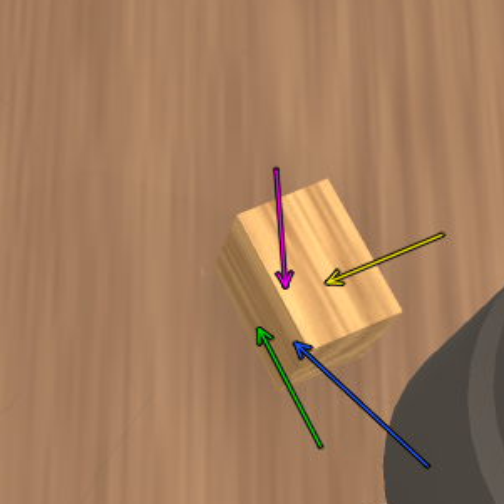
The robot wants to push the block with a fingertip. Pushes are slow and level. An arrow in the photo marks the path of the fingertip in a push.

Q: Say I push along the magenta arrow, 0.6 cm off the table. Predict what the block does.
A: It slides along with almost no turn.
